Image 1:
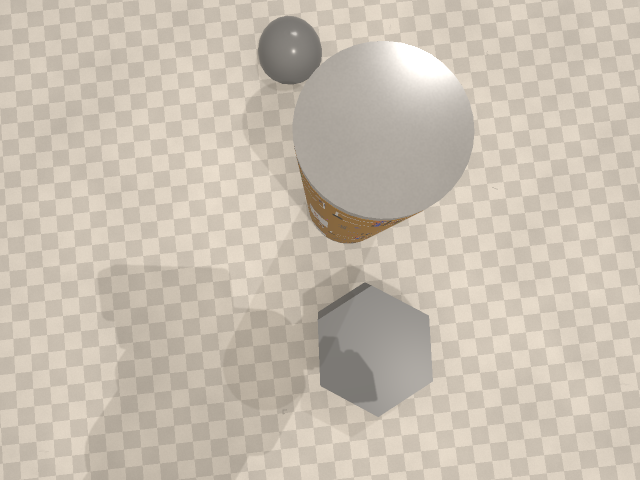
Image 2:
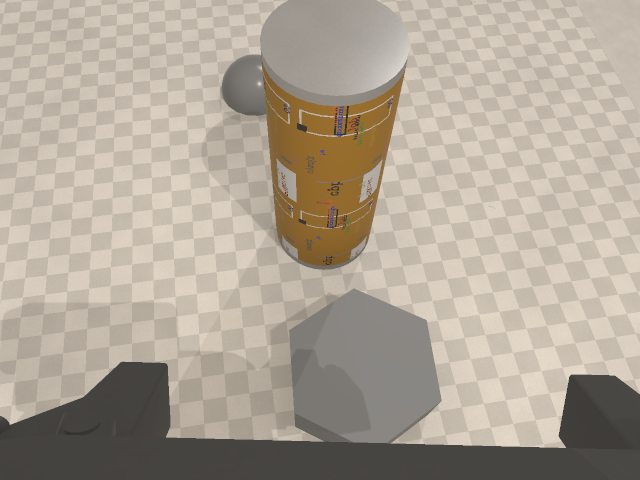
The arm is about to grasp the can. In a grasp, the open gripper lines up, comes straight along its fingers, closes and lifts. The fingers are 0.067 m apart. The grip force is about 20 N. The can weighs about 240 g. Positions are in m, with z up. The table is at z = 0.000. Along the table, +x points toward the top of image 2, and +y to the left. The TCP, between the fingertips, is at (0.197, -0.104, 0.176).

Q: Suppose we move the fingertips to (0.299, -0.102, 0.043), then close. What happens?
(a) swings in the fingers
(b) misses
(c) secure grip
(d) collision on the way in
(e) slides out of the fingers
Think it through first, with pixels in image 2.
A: Open fingertips: (253, 240) and (396, 244)
Their height above the table: 0.043 m
Way in: clear.
Between the pads: nothing. They close 0.002 m to the side of it.
Answer: b
